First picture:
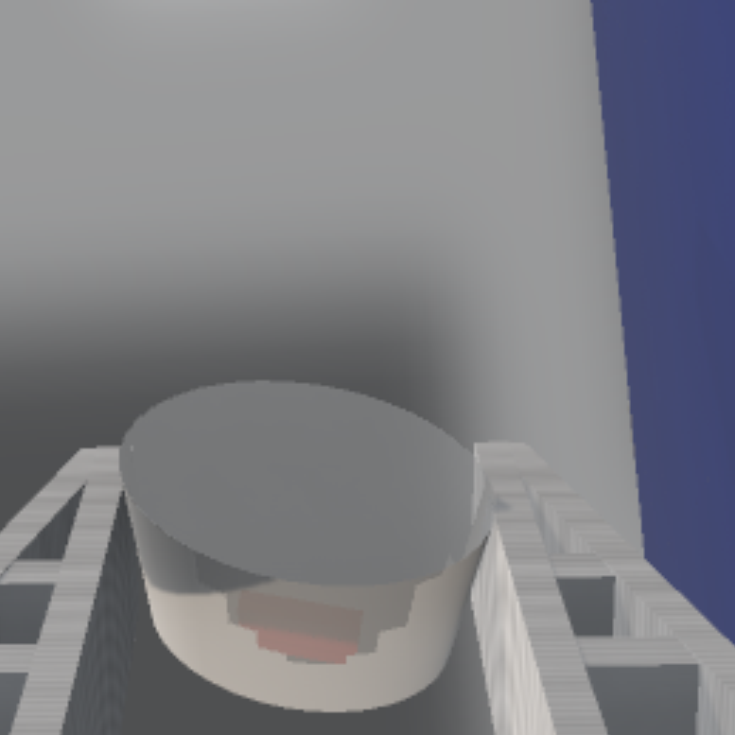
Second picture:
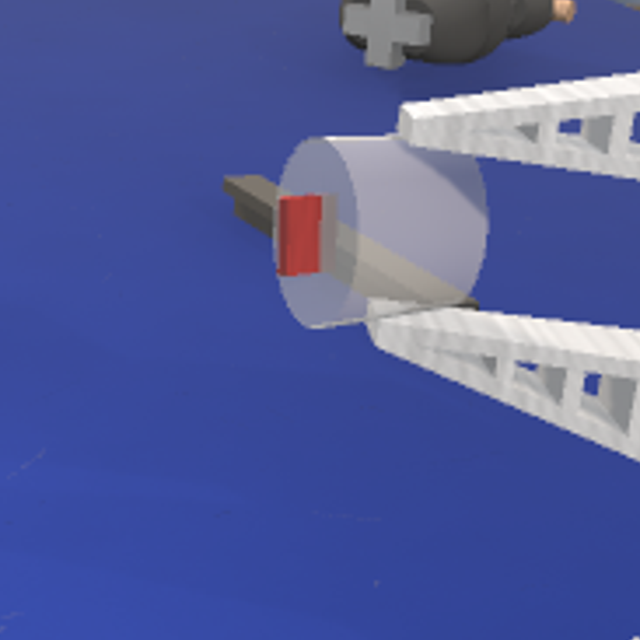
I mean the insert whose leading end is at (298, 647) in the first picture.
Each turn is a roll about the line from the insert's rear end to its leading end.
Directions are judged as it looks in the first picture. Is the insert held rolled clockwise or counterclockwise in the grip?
clockwise
